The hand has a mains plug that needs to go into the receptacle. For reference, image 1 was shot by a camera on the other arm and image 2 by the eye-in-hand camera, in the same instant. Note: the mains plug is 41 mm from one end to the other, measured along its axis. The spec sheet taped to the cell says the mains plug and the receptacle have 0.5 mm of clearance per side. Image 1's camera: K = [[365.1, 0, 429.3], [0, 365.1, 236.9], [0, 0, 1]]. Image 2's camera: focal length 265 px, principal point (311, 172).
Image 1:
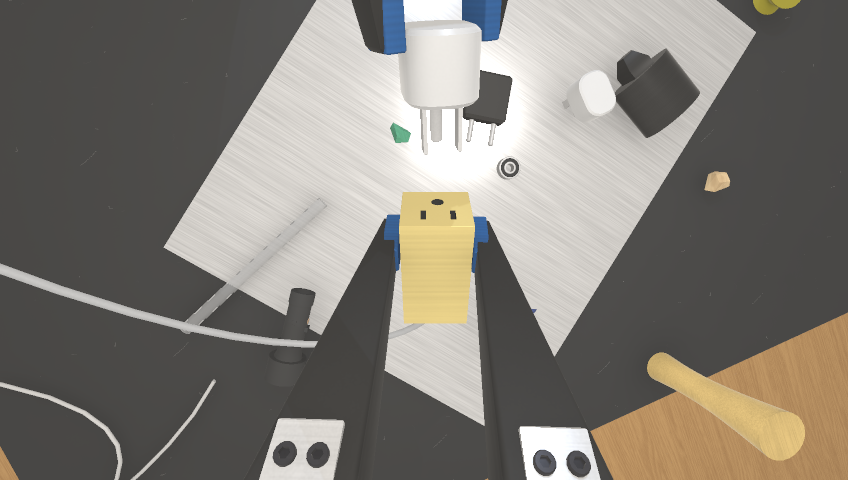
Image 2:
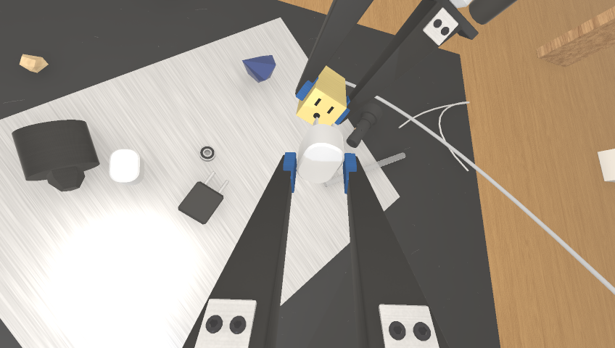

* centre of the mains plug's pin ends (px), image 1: (439, 145)
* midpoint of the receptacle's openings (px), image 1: (437, 208)
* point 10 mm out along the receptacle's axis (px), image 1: (438, 188)
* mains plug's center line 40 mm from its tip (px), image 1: (436, 26)
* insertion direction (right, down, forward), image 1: [0.00, 0.82, 0.57]
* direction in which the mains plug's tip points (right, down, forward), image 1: [0.03, 0.82, 0.57]
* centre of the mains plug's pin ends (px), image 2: (320, 128)
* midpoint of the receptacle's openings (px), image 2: (320, 110)
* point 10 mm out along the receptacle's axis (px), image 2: (320, 117)
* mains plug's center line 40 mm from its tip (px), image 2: (319, 165)
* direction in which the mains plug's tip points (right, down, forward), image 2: [0.03, -0.69, 0.72]
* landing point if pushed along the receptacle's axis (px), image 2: (322, 109)
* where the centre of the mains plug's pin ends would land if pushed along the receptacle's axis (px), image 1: (437, 211)
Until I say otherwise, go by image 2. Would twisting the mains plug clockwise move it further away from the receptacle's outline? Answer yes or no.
No
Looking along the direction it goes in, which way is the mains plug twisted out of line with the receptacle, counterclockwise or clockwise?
It's twisted 8.6° counterclockwise out of line.
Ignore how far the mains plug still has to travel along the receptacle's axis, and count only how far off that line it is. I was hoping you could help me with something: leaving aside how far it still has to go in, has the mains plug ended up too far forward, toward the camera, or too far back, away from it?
forward
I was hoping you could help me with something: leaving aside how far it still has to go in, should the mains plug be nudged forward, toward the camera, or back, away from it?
back
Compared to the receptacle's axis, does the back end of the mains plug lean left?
no
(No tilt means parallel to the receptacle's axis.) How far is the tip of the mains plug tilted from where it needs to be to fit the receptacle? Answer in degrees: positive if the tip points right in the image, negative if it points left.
-2.0°
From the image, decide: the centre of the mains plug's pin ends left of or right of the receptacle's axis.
right
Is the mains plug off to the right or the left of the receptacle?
It's off to the right.
